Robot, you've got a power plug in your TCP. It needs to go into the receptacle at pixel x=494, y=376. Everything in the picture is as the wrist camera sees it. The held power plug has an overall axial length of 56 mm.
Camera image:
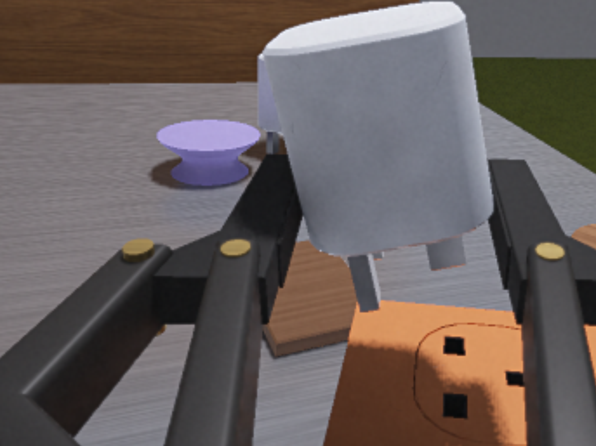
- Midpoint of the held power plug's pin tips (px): [415, 270]
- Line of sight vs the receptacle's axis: 53°
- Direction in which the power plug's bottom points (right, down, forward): [0.16, 0.93, 0.32]
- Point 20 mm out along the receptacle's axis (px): [504, 304]
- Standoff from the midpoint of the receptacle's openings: 0.027 m
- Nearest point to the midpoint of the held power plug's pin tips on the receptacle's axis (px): [508, 276]
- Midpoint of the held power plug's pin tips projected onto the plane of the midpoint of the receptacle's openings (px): [406, 372]
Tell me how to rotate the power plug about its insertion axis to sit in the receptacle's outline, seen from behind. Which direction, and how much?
Clockwise, 4 degrees
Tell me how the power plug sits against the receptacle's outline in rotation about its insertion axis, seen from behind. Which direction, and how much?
Counterclockwise, 4 degrees
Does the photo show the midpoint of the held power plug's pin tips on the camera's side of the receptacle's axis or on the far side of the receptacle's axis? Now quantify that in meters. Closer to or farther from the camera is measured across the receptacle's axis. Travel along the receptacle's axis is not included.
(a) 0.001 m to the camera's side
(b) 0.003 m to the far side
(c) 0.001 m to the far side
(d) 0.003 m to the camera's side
d
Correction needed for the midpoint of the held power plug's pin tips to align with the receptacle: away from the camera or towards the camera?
Away
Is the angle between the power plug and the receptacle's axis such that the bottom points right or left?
Right
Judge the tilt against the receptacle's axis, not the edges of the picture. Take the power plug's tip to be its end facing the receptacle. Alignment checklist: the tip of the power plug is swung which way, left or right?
right
